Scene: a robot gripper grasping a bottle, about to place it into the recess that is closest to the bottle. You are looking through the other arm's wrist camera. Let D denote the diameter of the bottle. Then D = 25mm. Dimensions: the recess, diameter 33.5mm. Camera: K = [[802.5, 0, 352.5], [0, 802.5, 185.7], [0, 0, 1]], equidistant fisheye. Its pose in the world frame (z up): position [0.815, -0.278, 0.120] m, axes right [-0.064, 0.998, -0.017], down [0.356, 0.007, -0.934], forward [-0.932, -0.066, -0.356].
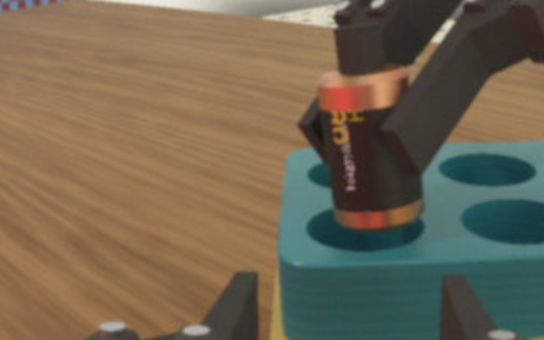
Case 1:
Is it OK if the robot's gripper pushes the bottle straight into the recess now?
Not yet. Tilt the bottle's rear end 6° right and 5° closer to the camera, pivoting on its lower end. Move the bottle 4.3 mm left and 3.8 mm farther from the camera. Then guide it straight in.
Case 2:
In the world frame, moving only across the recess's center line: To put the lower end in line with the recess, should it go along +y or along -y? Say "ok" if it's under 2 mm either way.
-y
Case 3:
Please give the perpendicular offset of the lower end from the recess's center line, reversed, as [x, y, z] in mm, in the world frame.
[-3.6, -4.5, 0.0]
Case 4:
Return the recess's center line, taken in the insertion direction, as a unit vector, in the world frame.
[0.00, 0.00, -1.00]
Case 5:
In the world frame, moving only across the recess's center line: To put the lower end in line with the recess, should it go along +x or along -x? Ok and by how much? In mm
3.6 mm -x
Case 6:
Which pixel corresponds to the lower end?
(380, 219)
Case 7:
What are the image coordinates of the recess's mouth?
(365, 226)
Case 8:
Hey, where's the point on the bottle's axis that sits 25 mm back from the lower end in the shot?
(370, 131)
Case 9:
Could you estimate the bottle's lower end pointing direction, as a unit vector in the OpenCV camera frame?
[0.12, 0.96, 0.27]
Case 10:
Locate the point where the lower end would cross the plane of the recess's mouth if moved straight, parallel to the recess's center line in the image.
(380, 231)
